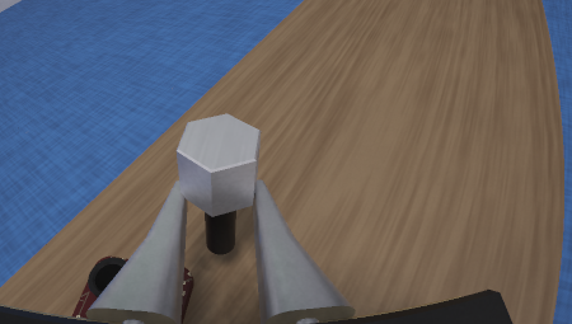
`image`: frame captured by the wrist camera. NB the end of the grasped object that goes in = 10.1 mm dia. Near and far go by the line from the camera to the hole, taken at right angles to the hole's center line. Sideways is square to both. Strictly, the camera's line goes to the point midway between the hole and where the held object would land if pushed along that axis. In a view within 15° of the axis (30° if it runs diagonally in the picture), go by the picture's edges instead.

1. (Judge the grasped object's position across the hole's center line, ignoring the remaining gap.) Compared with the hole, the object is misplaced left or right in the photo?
Right
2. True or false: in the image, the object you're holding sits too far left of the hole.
False
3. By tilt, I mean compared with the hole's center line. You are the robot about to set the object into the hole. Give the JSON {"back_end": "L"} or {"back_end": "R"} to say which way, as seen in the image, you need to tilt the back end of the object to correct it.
{"back_end": "L"}
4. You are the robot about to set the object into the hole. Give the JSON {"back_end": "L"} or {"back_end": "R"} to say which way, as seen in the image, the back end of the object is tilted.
{"back_end": "R"}
